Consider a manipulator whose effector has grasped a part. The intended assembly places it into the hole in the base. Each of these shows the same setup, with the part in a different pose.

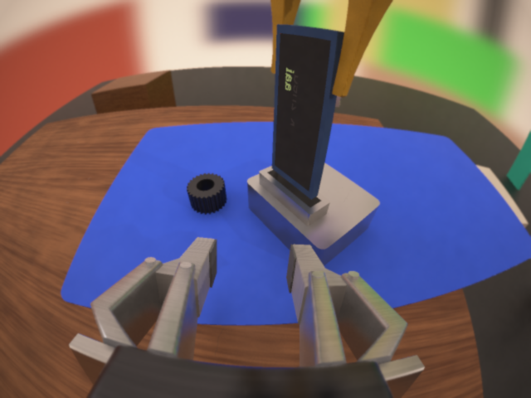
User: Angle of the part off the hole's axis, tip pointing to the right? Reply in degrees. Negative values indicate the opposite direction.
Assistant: 0.0
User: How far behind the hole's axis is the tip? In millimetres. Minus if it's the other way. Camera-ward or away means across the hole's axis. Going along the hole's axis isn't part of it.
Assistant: 0
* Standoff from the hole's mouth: 4 mm

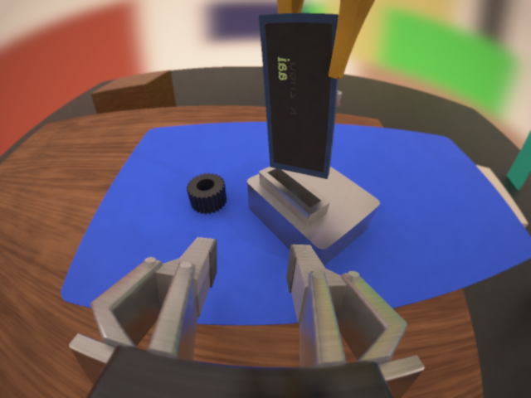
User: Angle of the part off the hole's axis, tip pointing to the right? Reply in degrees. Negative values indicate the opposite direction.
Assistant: 4.8
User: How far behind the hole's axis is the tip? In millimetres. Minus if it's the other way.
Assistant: 4
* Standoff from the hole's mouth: 11 mm
